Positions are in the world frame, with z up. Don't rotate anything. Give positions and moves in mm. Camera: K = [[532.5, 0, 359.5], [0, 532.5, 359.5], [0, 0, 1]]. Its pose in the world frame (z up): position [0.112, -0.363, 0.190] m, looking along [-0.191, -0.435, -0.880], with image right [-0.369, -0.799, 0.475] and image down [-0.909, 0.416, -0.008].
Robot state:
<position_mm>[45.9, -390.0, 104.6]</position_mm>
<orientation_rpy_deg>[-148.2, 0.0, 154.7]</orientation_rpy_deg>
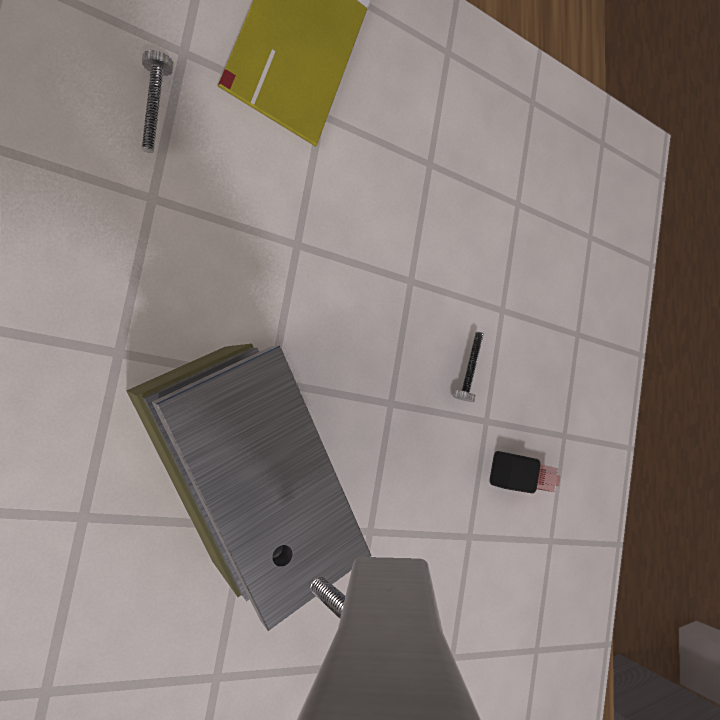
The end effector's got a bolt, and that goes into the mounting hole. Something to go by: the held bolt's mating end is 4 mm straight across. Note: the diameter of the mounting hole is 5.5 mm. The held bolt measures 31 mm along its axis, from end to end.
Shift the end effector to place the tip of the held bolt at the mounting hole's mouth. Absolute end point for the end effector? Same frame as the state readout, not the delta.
[45.3, -389.7, 82.1]
